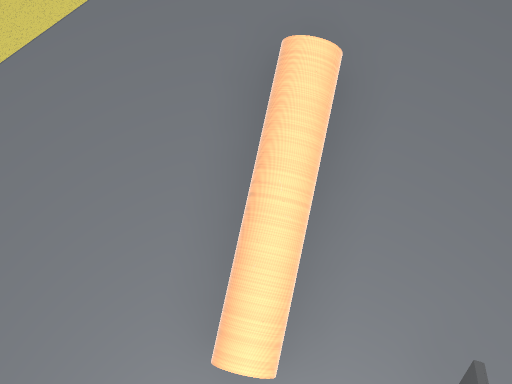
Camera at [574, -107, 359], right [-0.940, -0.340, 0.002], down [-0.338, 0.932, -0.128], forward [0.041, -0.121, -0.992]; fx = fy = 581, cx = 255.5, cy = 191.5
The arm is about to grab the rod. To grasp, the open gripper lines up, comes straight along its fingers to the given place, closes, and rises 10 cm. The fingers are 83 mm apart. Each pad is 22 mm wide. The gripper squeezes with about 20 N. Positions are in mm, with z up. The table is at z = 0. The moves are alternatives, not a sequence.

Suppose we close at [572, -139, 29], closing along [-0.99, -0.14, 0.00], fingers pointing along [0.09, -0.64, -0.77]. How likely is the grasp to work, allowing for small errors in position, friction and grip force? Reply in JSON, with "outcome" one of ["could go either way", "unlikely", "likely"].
{"outcome": "likely"}

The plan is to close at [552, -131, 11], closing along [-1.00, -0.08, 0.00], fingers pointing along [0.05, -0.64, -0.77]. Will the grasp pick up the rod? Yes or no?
Yes

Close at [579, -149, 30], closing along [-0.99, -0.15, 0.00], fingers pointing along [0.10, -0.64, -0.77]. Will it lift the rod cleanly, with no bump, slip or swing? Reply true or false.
true
